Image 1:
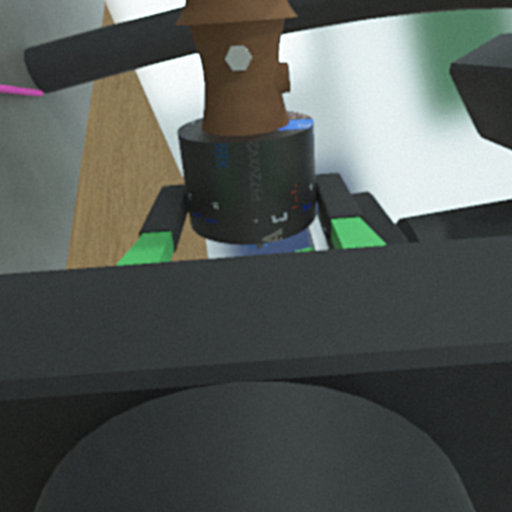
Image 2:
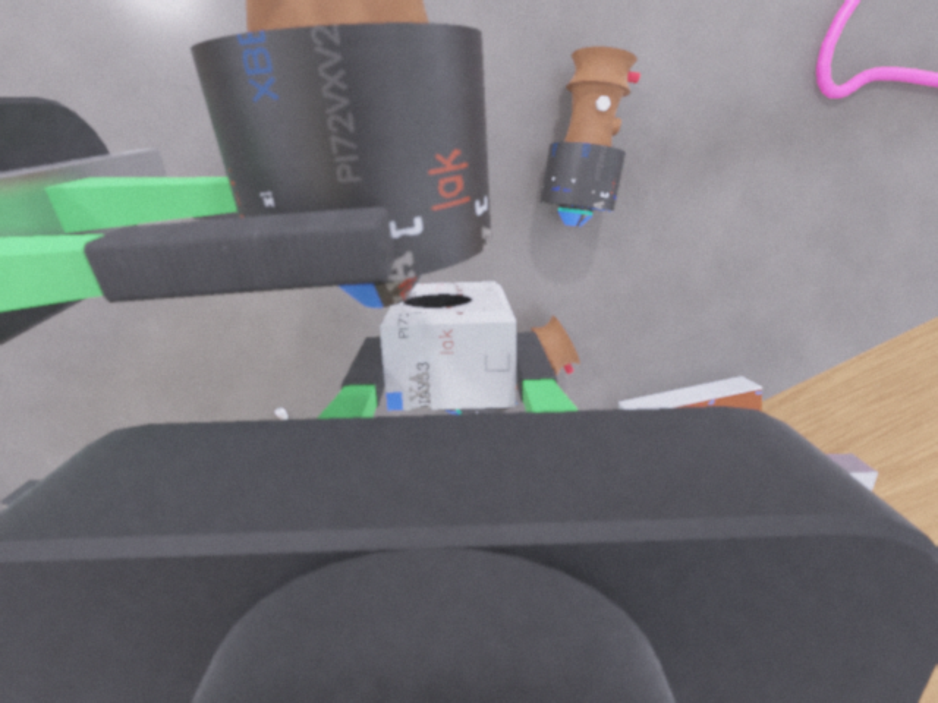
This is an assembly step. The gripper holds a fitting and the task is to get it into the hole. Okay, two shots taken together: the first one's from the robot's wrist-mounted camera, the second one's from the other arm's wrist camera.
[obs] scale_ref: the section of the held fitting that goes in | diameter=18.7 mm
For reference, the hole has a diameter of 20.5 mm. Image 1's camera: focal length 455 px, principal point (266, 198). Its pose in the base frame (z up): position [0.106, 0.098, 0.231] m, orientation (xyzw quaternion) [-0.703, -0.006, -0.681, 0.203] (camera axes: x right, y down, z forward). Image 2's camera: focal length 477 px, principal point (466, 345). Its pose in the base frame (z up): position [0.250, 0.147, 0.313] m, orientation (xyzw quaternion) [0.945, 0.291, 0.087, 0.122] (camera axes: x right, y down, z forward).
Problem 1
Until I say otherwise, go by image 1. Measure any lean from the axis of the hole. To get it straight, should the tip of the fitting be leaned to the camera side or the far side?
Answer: Lean it 5° to the camera side.
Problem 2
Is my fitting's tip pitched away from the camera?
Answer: Yes.
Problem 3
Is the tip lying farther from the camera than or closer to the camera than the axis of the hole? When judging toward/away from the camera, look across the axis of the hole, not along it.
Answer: closer
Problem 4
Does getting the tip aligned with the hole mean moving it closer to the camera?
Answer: no
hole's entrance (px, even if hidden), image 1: (126, 294)
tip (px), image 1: (255, 243)
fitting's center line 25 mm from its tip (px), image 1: (249, 171)
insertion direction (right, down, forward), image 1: [0.23, 0.91, 0.33]
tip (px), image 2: (384, 299)
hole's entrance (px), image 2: (438, 300)
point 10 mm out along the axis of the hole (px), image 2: (436, 266)
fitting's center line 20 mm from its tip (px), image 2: (366, 186)
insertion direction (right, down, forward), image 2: [0.03, 0.95, 0.31]
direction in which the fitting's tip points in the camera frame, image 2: [0.07, 0.88, 0.46]
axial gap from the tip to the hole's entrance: 12.1 mm
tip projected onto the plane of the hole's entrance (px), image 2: (389, 360)
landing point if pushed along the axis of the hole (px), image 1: (264, 274)
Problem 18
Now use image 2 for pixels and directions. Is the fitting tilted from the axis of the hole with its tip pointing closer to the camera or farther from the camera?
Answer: farther
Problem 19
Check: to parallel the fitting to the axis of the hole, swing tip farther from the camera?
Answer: no
